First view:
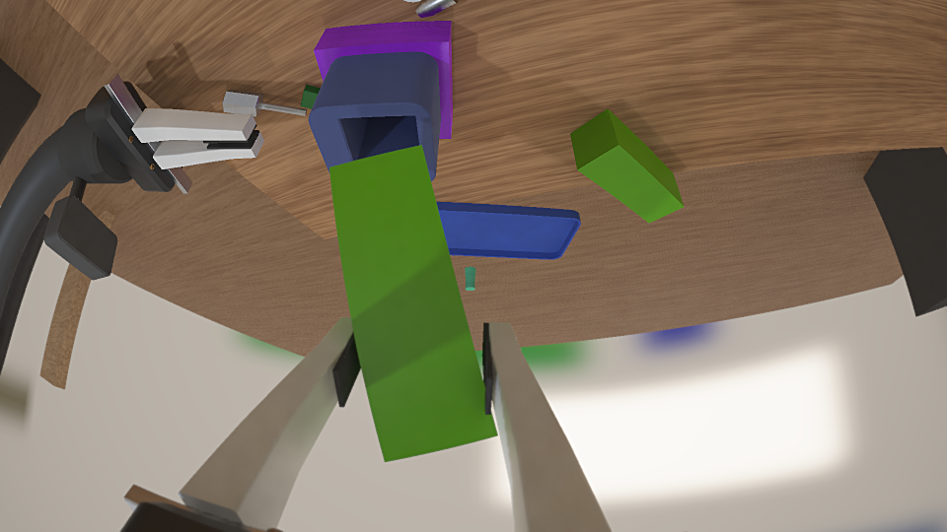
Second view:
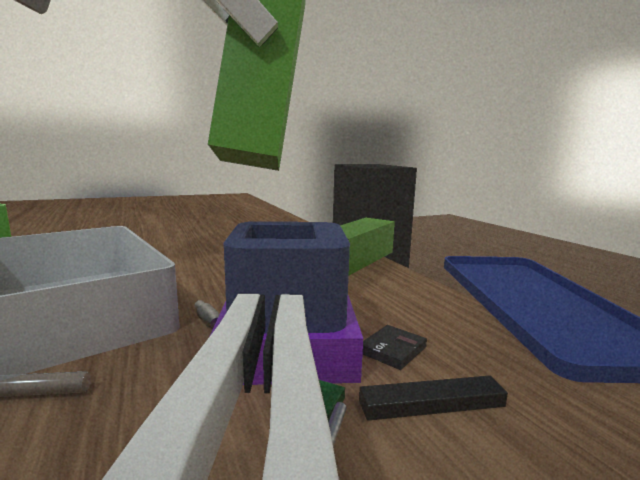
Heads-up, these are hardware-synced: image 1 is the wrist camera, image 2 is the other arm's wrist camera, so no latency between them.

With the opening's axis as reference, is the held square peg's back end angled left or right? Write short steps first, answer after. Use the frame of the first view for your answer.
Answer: Tip at [382, 179]
50 mm back along its center line: [402, 279]
If it were straight, that would be at [367, 276]
The difference has a component of 35.7 px right
At about 2.39 px/mm, that's 35.7 / 2.39 = 14.9 mm
Its back end leans asin(14.9 / 50) = 17° that way, so its tip points left
=> Right
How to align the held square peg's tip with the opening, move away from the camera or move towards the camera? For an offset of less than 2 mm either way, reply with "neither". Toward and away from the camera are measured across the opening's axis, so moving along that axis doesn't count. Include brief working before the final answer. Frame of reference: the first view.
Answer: The first view: tip at [382, 179], opening at [382, 144]
The second view: tip at [246, 158], opening at [281, 230]
Let g be the gap along the axis, d the offset away from the first view's camera, and s the offset to the right in the first view
s ≈ 3.6 mm
In the first view it looks 16.2 mm out along the axis: 0.74 g + 0.68 d - 0.01 s = 16.2
In the second view it looks 45.8 mm out along the axis: 0.98 g - 0.07 d + 0.21 s = 45.8
Solving: g = 44.2 mm, d = -24.3 mm
=> Away
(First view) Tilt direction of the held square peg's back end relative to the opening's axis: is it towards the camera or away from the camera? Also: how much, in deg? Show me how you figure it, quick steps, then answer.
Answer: If it were straight, the held square peg would be seen about 53° from end-on
It's seen about 58° from end-on
Its back end leans 58 - 53 = 5° away from the camera, so its tip points towards the camera
=> 5 deg away
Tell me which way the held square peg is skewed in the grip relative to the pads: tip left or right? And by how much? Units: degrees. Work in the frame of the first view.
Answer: 16 deg left
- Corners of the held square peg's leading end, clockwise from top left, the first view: [329, 167], [422, 144], [427, 190], [351, 208]
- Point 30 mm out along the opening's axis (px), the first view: [374, 184]
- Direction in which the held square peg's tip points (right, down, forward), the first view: [-0.26, -0.93, 0.28]
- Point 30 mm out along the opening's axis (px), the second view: [281, 183]
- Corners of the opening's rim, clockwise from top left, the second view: [251, 223], [313, 224], [316, 238], [243, 238]
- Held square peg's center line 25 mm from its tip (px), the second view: [252, 120]
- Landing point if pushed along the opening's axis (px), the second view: [248, 226]
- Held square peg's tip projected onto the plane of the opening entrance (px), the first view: [395, 116]
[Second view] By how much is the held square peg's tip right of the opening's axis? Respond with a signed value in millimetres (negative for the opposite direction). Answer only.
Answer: -21.5
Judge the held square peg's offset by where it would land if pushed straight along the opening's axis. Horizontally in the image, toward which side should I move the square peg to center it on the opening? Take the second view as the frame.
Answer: The right.
